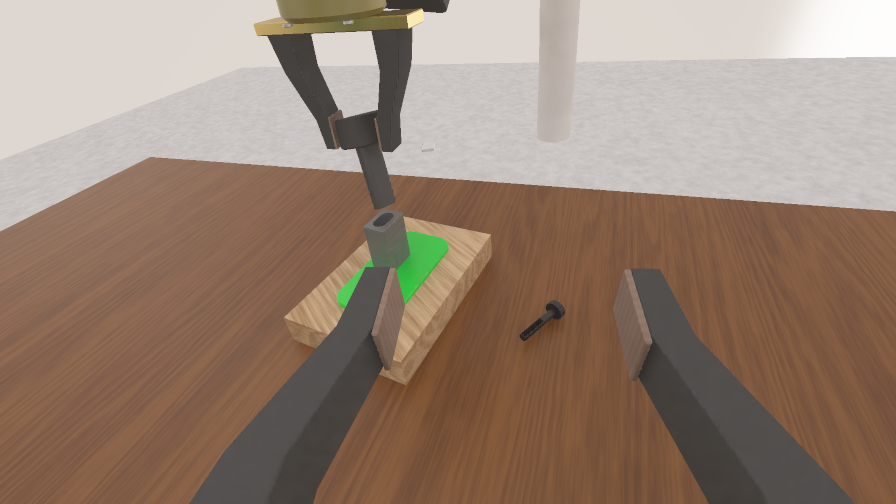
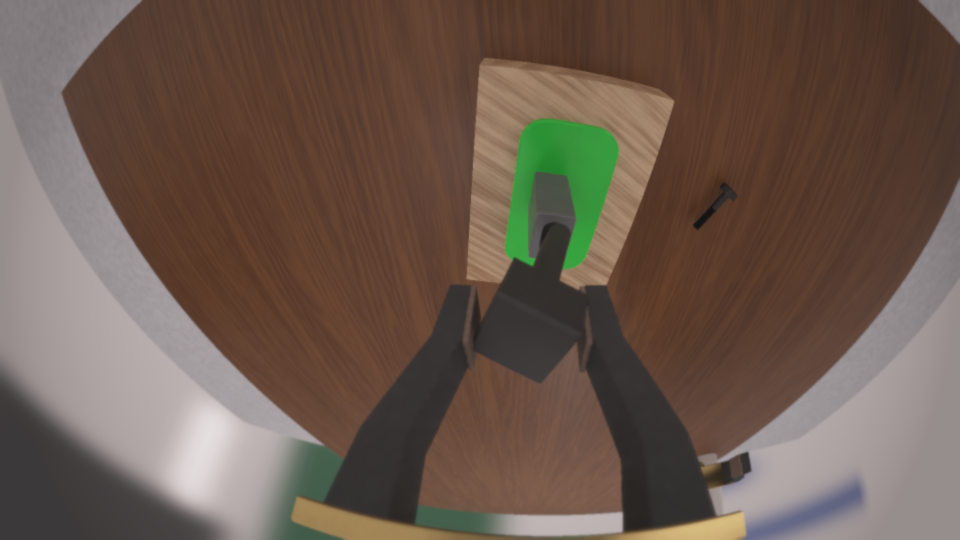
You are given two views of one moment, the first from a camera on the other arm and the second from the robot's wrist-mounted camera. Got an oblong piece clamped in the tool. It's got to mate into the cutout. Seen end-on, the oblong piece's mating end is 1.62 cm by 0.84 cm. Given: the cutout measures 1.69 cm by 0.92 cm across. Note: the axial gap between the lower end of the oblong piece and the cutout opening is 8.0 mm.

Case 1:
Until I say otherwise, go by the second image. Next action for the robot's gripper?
Swing the oblong piece's tail end 10.9 degrees right and 13.1 degrees away from the camera, pivoting on its leading end. Twist it 14.0 degrees counterclockwise, as seen from its tail end. Move the oblong piece 1.3 mm left and 4.8 mm away from the camera. Then slide it straight in.
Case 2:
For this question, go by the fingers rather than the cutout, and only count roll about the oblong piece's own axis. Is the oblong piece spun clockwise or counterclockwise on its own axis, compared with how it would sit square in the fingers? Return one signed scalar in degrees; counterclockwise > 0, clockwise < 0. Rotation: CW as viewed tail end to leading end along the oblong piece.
-24.5
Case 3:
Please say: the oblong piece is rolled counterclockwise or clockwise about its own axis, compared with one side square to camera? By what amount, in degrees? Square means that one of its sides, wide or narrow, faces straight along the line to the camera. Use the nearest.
Clockwise, 10.5 degrees
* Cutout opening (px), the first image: [383, 219]
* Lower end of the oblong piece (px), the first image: [385, 205]
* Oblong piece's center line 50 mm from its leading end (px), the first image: [361, 125]
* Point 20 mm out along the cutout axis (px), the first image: [377, 192]
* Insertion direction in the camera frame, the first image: [0.09, 0.80, 0.60]
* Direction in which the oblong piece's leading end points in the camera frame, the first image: [0.23, 0.91, 0.36]
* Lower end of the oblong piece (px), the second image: [555, 241]
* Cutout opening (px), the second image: [551, 238]
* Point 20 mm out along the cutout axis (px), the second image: [554, 273]
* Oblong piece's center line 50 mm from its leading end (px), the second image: [526, 327]
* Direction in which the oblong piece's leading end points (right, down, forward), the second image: [0.33, -0.51, 0.79]
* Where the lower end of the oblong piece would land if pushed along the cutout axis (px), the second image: [553, 229]
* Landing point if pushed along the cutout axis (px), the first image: [387, 215]
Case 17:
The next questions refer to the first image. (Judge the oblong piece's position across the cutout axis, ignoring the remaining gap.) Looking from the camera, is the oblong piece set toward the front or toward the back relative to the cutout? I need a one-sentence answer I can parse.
It is set toward the back.
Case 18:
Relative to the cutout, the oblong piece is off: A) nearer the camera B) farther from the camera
B
